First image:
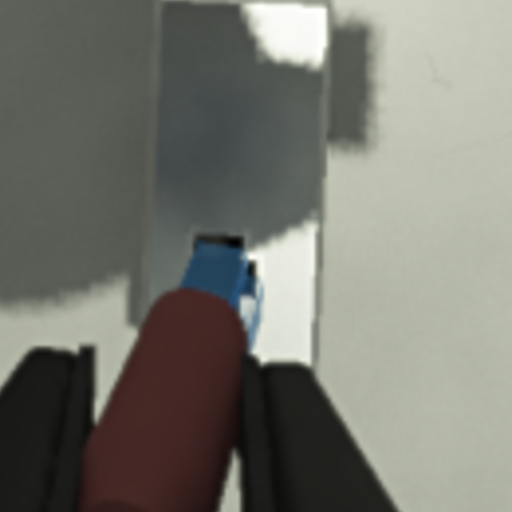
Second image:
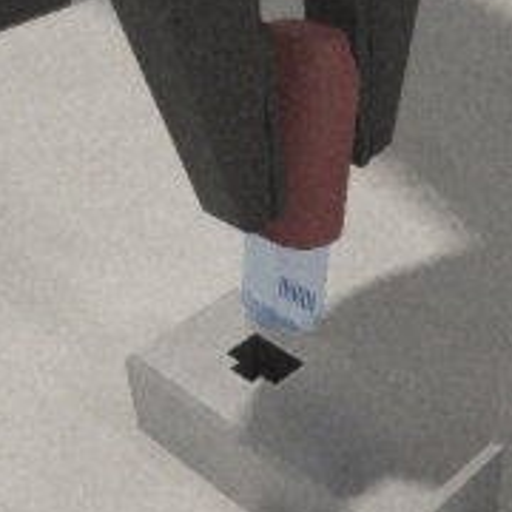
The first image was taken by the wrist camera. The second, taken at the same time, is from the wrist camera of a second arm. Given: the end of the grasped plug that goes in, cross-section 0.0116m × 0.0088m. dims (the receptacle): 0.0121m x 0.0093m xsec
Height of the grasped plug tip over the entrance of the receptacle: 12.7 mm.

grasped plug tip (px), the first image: (221, 289)
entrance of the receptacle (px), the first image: (217, 276)
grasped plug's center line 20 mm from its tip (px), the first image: (187, 385)
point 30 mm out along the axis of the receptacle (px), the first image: (224, 417)
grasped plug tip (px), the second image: (281, 312)
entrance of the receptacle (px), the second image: (264, 358)
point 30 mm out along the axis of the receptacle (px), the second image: (249, 210)
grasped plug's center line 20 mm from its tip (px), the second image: (291, 196)
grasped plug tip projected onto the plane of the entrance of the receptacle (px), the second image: (286, 372)
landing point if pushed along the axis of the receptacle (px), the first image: (218, 241)

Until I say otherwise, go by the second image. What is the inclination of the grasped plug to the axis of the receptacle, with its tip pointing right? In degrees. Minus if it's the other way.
-9

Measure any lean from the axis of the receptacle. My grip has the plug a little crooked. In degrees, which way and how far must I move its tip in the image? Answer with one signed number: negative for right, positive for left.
-9°

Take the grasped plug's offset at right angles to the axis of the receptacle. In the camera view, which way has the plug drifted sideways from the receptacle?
To the right

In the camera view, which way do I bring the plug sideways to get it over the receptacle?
To the left

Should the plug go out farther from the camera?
Yes

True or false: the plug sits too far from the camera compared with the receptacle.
False

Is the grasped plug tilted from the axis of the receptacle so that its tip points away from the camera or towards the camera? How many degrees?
9° towards

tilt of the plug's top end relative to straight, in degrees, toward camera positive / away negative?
-9°

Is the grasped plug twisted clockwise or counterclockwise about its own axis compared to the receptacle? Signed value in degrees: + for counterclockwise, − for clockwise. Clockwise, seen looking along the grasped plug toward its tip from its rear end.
1

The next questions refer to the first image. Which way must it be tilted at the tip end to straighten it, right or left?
left

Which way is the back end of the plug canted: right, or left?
It's canted left.

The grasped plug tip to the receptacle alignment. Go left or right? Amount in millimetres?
0.5 mm left
